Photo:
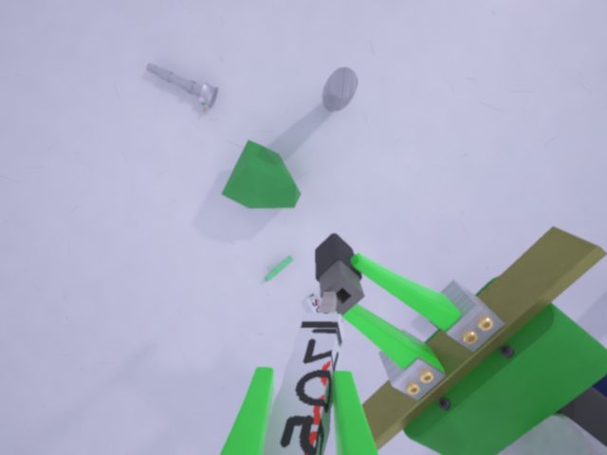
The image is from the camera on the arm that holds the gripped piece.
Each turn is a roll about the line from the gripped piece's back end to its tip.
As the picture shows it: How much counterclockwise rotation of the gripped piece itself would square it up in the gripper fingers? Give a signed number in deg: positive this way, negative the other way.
-14
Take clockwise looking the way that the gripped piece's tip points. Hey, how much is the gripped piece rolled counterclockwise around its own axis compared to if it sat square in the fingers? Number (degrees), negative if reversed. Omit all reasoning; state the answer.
+14
